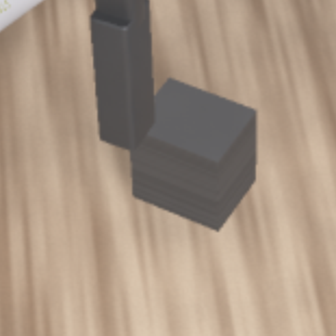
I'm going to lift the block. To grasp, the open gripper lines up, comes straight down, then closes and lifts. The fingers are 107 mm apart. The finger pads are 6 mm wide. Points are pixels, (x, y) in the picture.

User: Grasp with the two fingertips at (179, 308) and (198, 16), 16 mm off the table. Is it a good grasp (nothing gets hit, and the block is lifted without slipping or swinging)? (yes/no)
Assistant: yes
